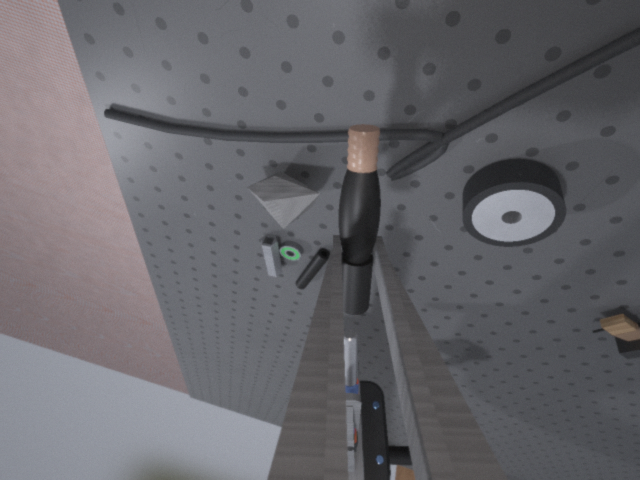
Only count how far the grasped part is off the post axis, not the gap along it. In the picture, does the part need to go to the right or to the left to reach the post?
It needs to go to the left.
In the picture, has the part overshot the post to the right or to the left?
It has overshot to the right.
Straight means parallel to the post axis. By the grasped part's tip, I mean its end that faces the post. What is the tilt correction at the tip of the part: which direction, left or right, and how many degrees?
Right, 2°
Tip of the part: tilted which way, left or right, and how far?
2° to the left
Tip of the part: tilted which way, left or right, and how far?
2° to the left
